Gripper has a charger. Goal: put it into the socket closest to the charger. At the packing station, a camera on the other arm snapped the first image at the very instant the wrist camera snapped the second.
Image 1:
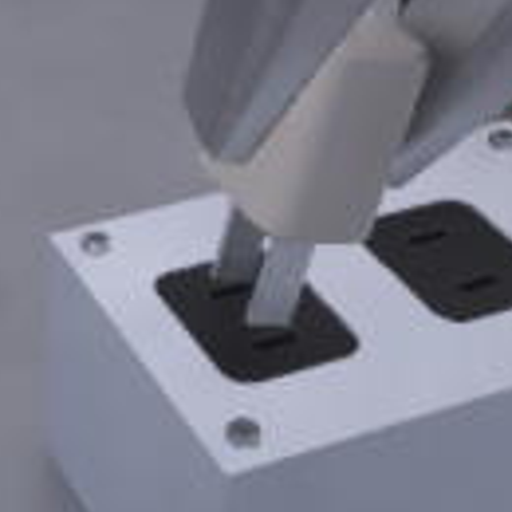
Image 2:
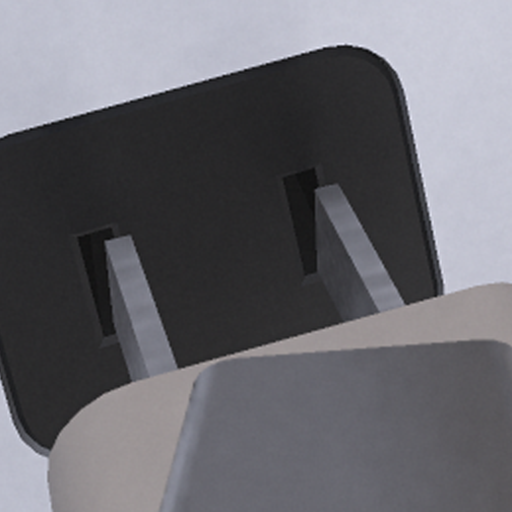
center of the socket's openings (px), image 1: x=254, y=312
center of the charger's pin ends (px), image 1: x=247, y=302
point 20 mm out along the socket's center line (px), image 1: x=268, y=200
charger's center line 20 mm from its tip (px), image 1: x=286, y=179
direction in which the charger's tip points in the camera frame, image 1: [-0.19, 0.87, 0.45]
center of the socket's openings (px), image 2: x=211, y=254
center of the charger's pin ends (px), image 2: x=225, y=249
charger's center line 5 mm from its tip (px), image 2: x=248, y=303
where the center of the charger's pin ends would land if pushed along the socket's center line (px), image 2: x=221, y=238
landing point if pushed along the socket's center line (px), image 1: x=246, y=310

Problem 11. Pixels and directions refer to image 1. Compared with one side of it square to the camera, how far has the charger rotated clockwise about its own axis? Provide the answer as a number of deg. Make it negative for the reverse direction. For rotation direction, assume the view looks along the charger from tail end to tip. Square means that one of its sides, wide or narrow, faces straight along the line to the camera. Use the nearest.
-33

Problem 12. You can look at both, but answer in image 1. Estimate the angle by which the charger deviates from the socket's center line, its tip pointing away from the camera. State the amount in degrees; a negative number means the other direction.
-12

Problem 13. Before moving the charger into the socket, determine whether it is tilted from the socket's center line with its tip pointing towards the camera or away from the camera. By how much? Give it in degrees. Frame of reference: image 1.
12° towards

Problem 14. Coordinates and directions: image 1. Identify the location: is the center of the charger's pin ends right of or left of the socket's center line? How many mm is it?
1.2 mm left

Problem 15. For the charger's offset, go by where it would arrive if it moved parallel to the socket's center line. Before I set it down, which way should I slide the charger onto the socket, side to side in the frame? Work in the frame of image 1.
Right

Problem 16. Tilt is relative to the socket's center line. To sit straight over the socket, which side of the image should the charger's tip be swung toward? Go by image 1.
Right

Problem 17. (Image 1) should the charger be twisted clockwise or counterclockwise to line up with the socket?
counterclockwise

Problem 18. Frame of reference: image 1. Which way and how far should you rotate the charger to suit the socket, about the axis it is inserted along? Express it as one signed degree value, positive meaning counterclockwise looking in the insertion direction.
+6°

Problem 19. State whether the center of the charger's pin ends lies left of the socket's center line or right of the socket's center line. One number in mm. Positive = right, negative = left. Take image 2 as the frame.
0.9

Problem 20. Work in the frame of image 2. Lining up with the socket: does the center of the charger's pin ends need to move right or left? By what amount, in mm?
0.9 mm left

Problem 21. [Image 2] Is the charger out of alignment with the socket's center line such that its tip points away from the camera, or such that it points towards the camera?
towards

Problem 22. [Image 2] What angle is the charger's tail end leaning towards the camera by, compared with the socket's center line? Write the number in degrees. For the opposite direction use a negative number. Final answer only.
-15
